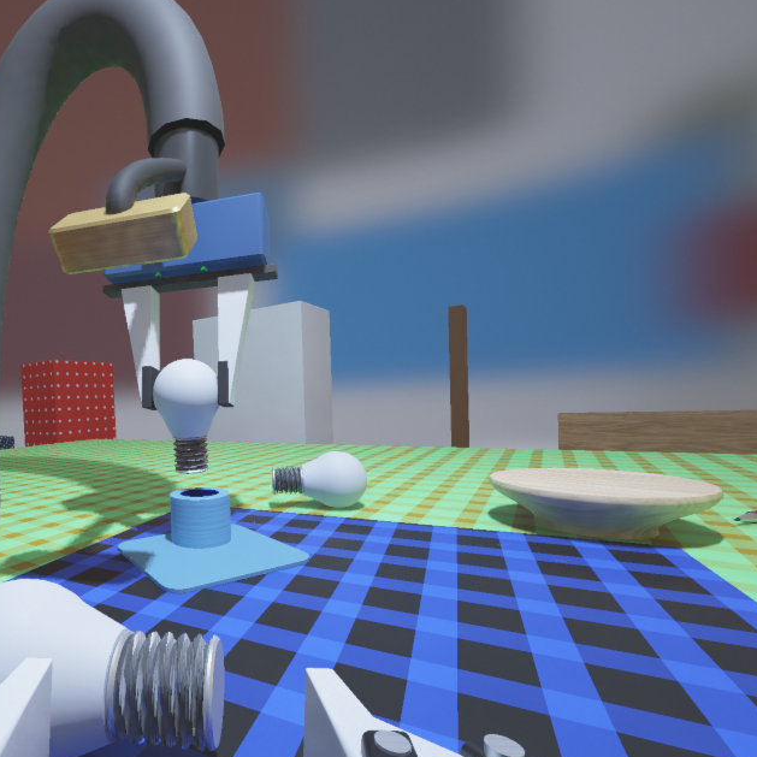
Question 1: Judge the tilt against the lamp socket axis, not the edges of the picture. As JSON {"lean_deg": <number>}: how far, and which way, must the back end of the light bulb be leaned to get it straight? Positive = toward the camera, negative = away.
{"lean_deg": -3.8}

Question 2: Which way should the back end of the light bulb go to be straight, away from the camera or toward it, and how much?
Away from the camera, 3.8 degrees.

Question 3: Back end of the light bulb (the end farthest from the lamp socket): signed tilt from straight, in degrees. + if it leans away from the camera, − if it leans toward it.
-3.8°

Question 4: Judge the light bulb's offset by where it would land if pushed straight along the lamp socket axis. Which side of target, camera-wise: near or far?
Far.

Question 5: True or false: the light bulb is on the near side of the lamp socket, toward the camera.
False

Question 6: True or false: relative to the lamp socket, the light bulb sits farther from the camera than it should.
True

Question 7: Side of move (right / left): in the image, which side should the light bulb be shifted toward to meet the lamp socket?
Right

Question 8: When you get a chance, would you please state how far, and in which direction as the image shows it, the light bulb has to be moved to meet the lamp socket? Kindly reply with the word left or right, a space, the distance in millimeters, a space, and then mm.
right 4.8 mm

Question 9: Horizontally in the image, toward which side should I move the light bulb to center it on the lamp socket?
The right.
